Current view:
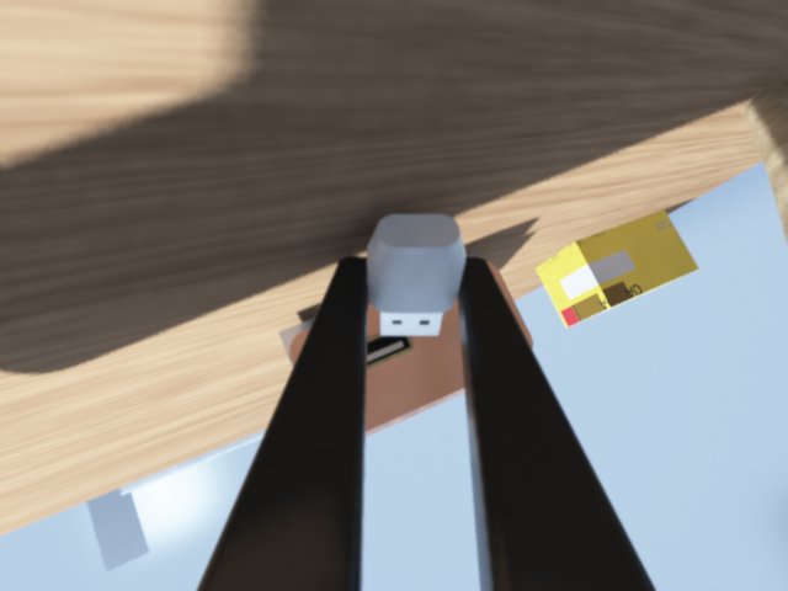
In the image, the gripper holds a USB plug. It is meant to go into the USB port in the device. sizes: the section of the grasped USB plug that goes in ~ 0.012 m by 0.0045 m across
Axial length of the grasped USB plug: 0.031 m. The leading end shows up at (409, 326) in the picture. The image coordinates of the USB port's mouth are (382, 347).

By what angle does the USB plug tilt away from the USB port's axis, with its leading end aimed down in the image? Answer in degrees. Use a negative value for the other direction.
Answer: 18
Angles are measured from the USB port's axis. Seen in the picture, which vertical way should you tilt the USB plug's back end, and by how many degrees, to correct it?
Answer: Down, 18°
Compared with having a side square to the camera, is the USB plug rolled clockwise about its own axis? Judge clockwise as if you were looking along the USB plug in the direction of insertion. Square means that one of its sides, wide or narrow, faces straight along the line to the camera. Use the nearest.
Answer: No
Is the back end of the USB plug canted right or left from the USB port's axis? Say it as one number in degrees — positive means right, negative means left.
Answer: -2
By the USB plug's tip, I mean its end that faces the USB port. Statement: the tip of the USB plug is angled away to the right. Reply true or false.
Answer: true
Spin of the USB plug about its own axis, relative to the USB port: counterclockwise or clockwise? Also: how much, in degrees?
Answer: 24° clockwise
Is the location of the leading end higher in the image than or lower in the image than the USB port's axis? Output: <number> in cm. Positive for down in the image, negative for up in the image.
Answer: -0.22
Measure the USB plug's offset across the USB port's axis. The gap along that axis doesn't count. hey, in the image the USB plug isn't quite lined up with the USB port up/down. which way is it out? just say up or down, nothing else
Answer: up
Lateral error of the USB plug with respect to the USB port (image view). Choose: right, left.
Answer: Right
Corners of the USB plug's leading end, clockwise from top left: (379, 316), (437, 316), (439, 336), (379, 335)
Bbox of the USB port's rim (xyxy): [353, 327, 411, 368]
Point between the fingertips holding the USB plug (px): (412, 262)
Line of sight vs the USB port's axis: 9°
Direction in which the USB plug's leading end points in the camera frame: [0.00, 0.53, 0.85]
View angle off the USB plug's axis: 29°
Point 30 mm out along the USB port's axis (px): (390, 323)
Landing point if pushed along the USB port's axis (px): (402, 338)
